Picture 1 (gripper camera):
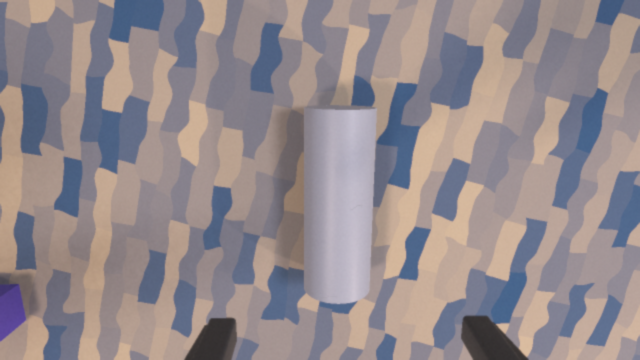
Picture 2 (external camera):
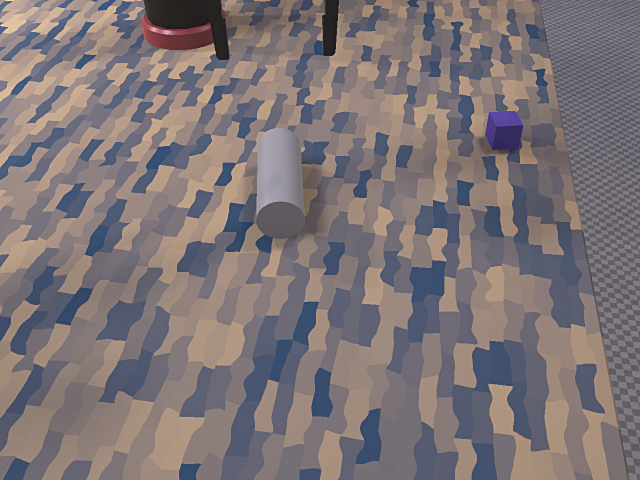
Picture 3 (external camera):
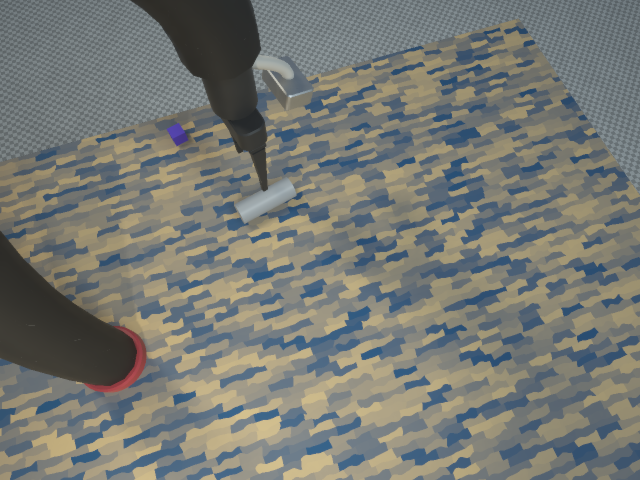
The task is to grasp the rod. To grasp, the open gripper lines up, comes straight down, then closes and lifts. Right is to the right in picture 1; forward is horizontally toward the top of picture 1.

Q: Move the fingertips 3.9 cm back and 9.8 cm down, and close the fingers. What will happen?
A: It's held firmly, and lifts cleanly.

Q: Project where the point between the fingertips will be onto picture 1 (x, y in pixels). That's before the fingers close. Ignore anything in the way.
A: (332, 287)

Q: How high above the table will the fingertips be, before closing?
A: 1.9 cm
